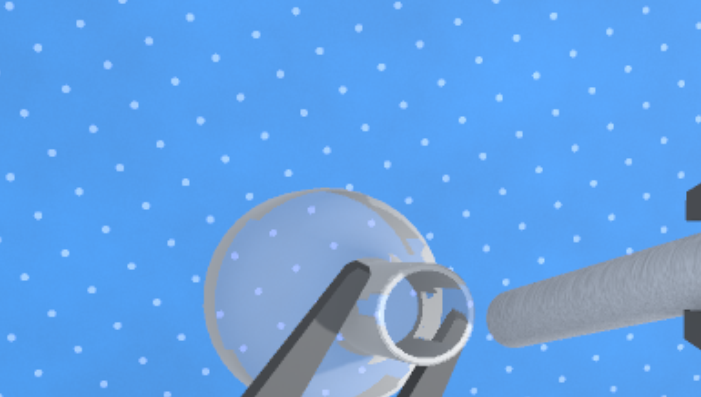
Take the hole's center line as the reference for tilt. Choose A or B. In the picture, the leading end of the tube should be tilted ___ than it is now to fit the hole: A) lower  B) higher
B
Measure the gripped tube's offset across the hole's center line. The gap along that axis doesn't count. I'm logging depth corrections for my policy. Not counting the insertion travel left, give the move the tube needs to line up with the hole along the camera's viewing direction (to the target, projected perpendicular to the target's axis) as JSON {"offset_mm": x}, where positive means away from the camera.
{"offset_mm": -15}
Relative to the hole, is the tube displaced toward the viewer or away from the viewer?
Away from the viewer
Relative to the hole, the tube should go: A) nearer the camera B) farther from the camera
A
